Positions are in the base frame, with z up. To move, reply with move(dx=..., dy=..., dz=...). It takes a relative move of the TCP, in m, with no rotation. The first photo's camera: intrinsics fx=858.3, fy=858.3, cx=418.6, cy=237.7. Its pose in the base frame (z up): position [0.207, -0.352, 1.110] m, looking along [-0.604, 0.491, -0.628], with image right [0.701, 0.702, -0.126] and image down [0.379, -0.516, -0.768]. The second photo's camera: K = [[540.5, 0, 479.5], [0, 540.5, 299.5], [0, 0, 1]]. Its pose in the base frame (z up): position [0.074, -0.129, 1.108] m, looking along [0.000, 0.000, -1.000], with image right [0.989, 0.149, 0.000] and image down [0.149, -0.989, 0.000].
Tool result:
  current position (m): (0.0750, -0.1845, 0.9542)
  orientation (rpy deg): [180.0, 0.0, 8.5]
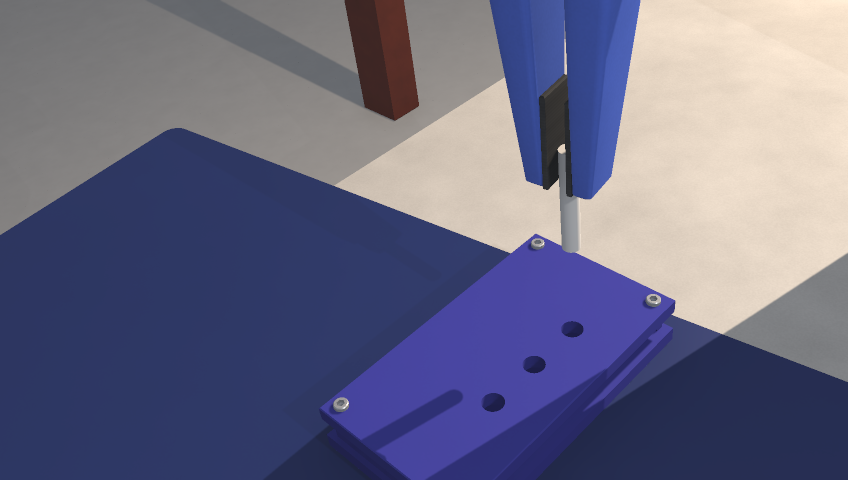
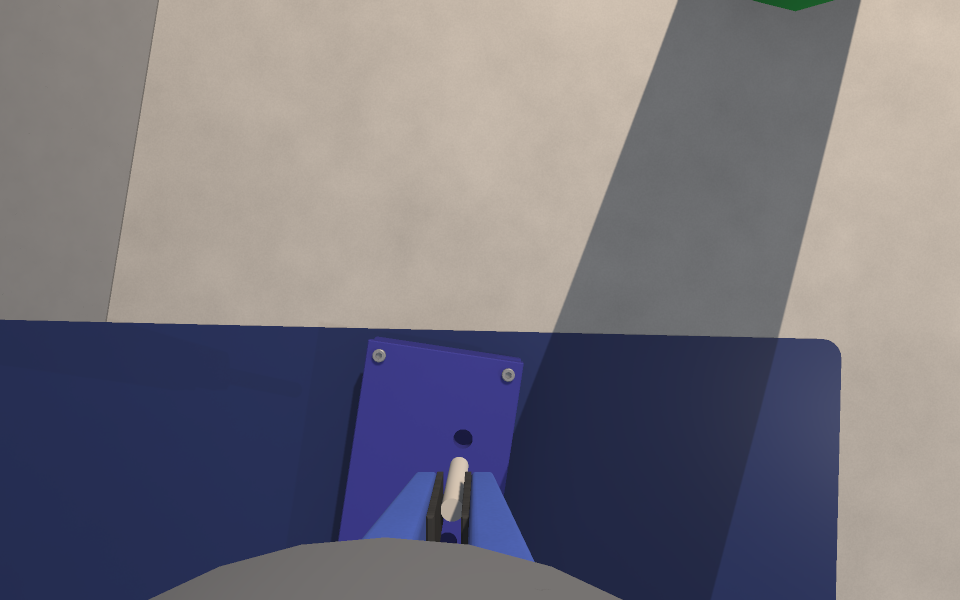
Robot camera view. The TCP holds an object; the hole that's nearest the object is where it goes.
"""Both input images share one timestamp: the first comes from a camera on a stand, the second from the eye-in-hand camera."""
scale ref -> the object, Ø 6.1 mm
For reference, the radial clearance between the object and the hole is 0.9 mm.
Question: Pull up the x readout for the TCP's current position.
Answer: 0.0750 m
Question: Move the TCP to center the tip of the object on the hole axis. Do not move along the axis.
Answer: move(dx=0.0002, dy=-0.0006, dz=0.0000)
